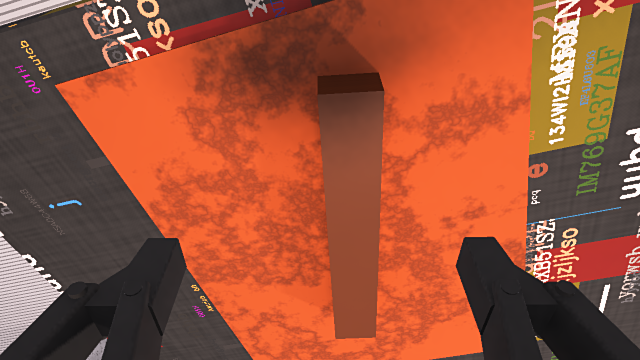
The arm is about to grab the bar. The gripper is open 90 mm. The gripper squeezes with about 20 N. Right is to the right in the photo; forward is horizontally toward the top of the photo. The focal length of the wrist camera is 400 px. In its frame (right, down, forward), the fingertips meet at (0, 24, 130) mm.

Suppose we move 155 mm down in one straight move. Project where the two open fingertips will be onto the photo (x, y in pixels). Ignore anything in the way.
(249, 71) and (391, 71)

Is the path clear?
Yes.

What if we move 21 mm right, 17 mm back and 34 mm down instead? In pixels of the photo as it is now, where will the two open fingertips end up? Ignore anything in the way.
(262, 220) and (477, 219)
